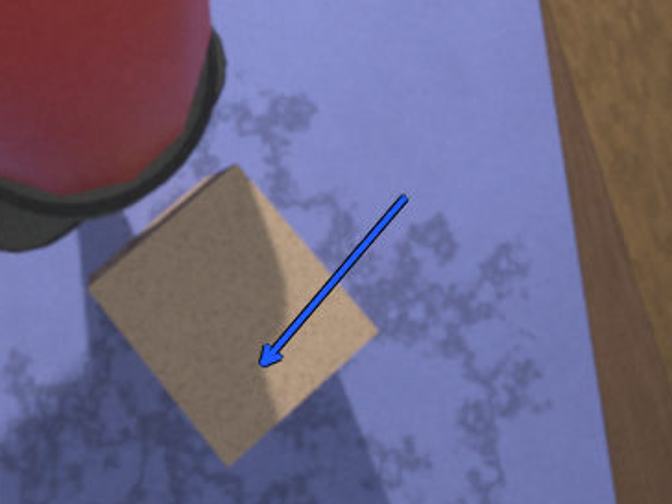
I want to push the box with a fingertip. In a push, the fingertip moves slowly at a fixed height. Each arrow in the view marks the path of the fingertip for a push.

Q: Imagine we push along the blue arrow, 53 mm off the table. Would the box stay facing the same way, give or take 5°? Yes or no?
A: No
